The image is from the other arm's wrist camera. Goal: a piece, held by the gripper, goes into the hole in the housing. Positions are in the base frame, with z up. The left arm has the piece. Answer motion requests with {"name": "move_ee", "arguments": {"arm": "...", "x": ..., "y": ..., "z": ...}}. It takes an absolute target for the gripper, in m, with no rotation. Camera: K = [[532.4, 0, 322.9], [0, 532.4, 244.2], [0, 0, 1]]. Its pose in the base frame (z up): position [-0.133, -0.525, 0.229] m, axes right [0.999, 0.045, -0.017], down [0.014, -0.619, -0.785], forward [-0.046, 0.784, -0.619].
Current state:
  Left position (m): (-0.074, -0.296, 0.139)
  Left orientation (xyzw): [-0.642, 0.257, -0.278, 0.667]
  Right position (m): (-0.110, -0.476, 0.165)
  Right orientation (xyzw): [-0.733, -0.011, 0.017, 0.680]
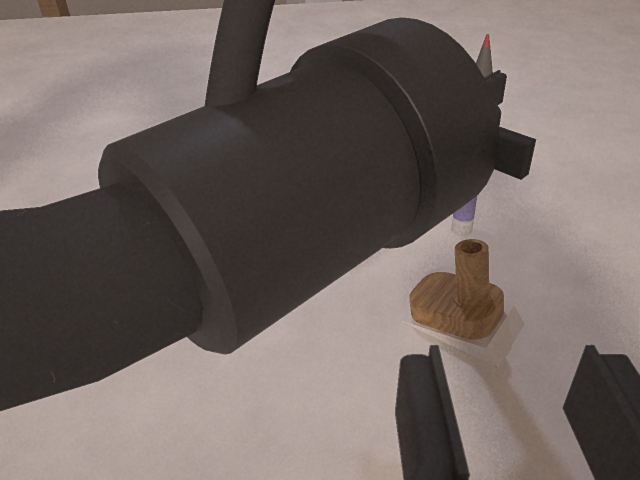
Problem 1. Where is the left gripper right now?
(-0.074, -0.296, 0.139)
